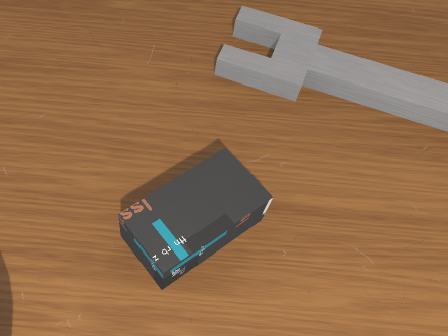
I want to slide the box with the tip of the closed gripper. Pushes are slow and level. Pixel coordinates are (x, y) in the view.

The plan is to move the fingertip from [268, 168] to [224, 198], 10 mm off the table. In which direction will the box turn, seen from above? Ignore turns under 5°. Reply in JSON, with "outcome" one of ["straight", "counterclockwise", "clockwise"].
{"outcome": "straight"}
